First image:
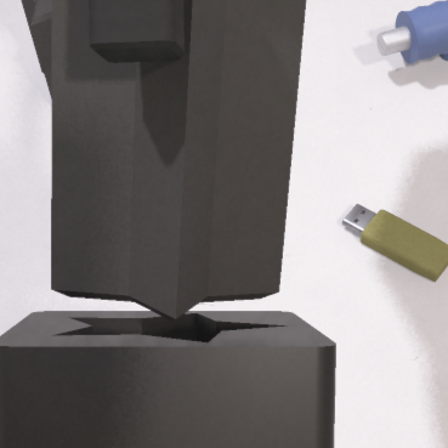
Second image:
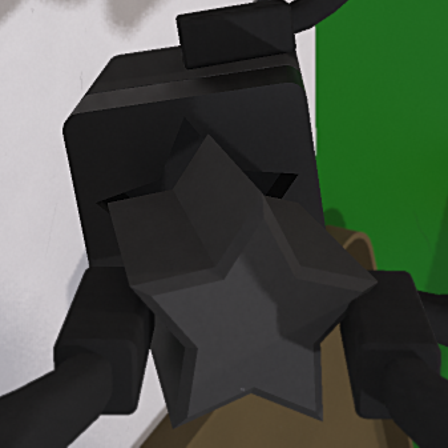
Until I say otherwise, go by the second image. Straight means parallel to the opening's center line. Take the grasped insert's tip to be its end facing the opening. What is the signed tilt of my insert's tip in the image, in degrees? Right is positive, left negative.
-12°

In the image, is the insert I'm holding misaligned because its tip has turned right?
No

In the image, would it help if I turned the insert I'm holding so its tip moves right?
Yes

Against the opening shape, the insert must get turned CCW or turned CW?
CCW

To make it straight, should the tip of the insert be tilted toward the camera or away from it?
The tip should be tilted 6° toward the camera.
